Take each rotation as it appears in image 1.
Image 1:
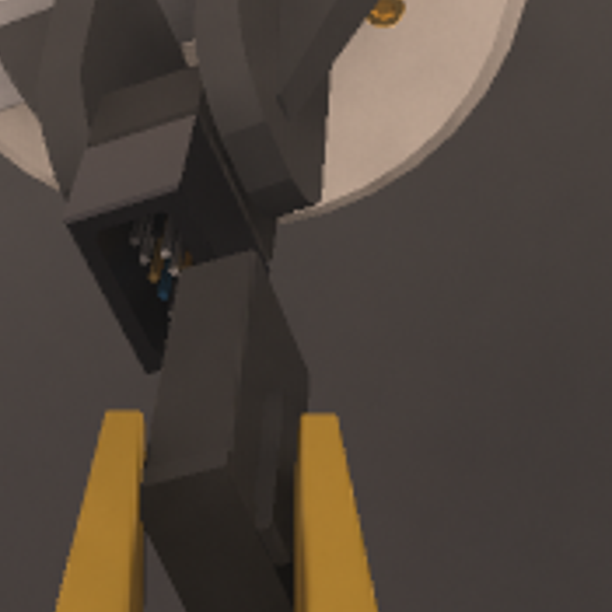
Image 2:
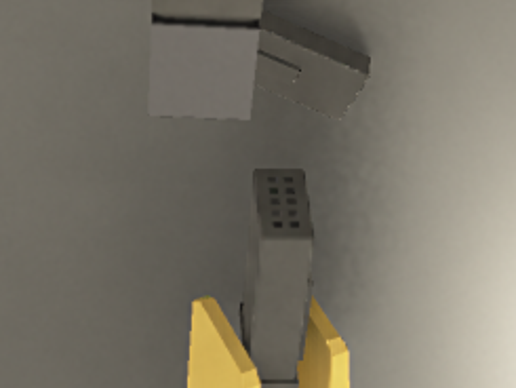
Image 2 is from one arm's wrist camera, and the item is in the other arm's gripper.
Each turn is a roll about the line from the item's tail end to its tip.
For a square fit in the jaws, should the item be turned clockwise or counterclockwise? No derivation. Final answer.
Clockwise
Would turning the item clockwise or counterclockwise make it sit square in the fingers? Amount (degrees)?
Clockwise, 22°
